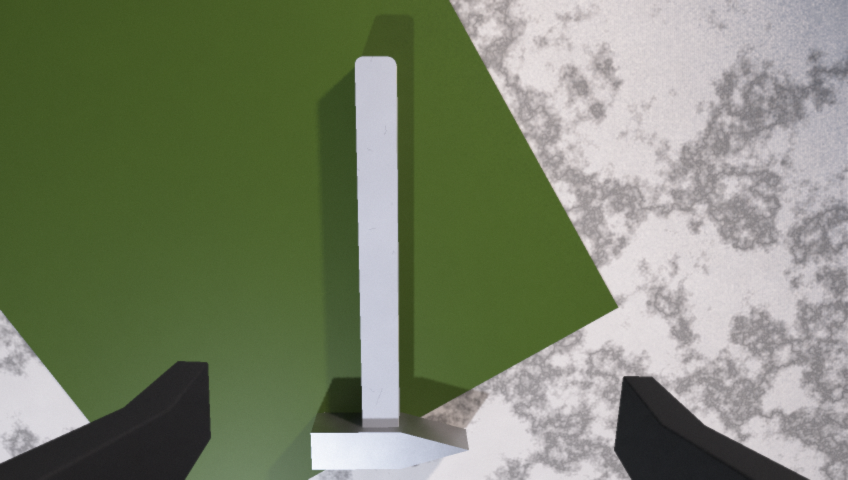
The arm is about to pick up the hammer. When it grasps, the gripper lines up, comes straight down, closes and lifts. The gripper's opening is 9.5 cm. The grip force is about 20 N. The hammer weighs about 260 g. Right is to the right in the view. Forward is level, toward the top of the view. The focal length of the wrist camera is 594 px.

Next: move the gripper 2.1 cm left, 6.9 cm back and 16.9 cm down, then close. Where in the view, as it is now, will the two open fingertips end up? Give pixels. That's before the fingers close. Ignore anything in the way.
(285, 369) and (463, 375)

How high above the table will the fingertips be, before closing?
0.7 cm

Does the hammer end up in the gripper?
Yes.
